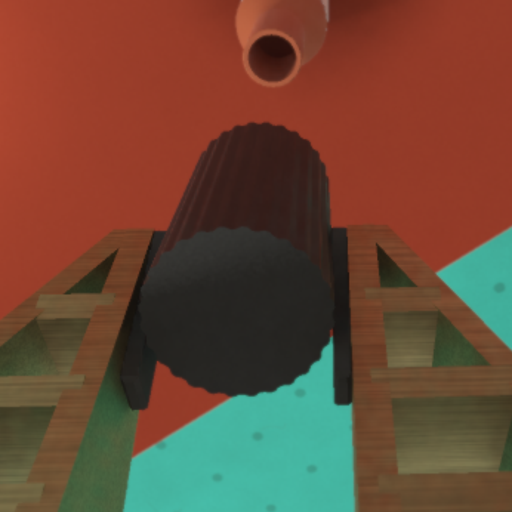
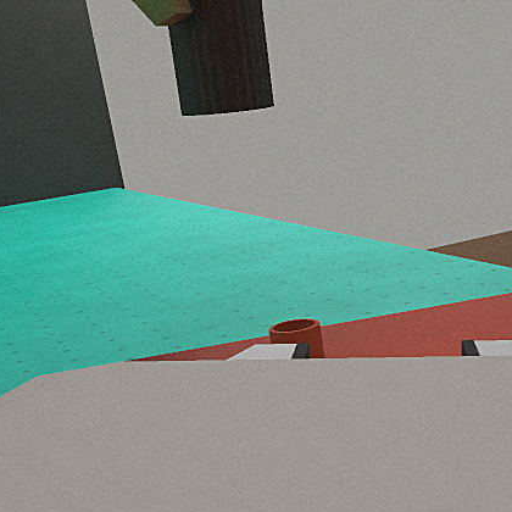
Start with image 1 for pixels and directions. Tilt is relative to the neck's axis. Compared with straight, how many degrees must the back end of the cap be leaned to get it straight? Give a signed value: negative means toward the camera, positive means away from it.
+3°
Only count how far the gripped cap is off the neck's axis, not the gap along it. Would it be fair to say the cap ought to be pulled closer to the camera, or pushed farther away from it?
pulled
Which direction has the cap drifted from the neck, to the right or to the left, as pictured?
It has drifted to the right.
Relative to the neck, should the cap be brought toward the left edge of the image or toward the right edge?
It should be brought toward the left edge.
